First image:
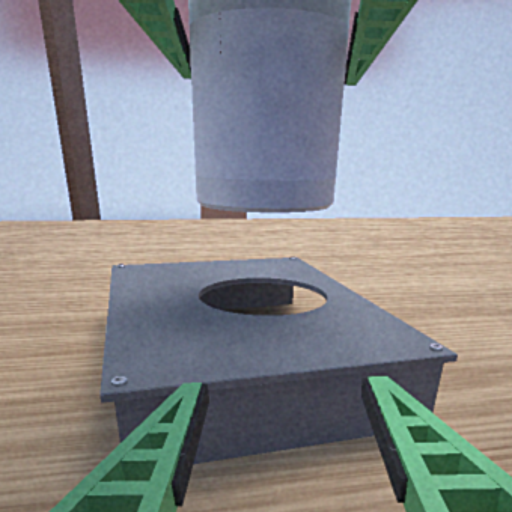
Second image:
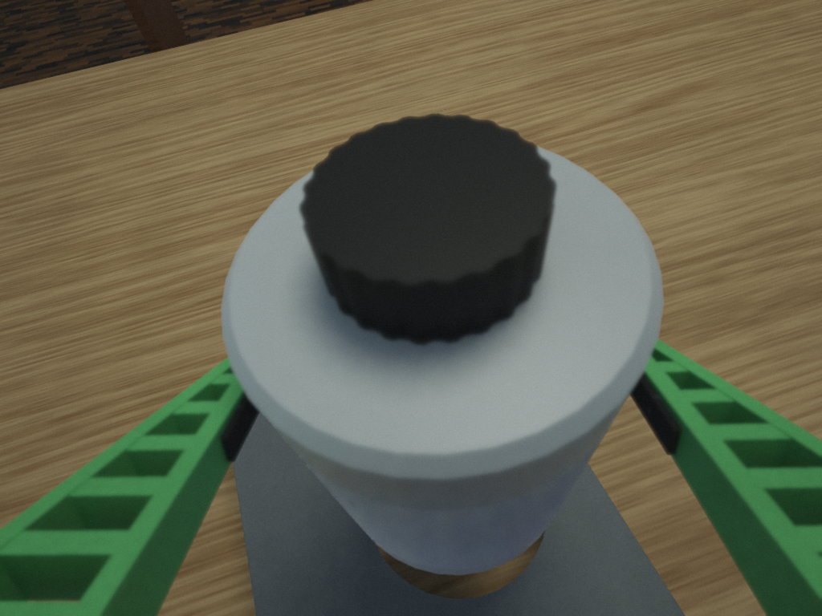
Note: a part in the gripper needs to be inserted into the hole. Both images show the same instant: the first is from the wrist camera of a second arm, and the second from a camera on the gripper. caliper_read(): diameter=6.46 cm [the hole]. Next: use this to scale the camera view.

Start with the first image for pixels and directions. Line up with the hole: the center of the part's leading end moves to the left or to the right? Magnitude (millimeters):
0.0 mm

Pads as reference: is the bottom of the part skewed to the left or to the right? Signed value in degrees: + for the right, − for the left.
2

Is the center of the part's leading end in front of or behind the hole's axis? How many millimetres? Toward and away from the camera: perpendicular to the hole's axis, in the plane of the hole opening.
0.3 mm behind
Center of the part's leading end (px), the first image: (265, 204)
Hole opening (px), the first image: (262, 294)
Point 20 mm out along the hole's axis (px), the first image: (263, 254)
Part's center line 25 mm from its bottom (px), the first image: (266, 144)
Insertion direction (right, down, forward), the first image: [-0.02, 0.90, 0.43]
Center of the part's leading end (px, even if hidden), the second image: (450, 449)
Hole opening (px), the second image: (454, 492)
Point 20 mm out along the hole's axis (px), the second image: (452, 474)
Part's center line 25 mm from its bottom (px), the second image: (446, 413)
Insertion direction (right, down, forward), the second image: [0.10, 0.60, 0.80]
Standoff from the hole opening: 42.5 mm
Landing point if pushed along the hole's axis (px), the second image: (454, 491)
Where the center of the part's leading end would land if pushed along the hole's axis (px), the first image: (262, 294)

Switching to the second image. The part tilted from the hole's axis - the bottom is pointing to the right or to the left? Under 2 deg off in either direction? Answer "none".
none

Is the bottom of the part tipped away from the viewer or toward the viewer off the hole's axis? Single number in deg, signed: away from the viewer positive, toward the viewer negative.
0

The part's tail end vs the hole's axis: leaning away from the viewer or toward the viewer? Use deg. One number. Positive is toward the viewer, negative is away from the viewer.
0
